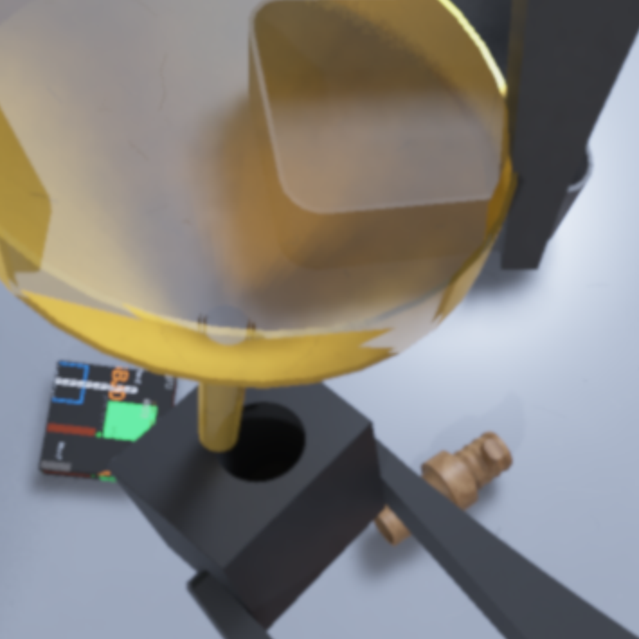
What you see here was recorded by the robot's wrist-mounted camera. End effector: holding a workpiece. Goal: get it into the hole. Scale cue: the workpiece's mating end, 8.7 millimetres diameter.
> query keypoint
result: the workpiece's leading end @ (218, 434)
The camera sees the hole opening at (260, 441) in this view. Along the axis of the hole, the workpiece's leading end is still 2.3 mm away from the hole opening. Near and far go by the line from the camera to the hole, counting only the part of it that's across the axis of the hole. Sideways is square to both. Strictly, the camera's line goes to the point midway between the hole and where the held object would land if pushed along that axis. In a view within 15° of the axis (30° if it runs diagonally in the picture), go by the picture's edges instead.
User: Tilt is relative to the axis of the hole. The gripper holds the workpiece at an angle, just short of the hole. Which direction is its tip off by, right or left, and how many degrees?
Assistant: Left, 13 degrees
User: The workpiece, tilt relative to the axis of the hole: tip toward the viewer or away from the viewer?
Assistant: Away
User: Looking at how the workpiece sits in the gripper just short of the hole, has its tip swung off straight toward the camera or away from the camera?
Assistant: Its tip has swung 7° away from the camera.
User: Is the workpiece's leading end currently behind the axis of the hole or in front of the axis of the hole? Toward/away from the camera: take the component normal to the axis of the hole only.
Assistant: Behind
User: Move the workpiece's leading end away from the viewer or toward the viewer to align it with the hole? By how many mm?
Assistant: Toward, 3.5 mm
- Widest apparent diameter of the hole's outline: 93 px
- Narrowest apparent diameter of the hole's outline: 80 px
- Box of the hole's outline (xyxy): [214, 401, 306, 482]
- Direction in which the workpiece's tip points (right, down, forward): [-0.29, 0.39, 0.87]
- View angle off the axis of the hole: 29 degrees
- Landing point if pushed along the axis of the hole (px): (220, 440)
